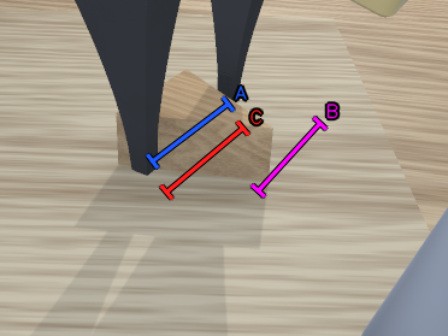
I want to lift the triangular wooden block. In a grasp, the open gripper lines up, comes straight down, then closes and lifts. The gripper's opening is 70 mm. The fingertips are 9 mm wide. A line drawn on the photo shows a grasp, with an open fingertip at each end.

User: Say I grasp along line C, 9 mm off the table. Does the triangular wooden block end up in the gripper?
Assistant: Yes.
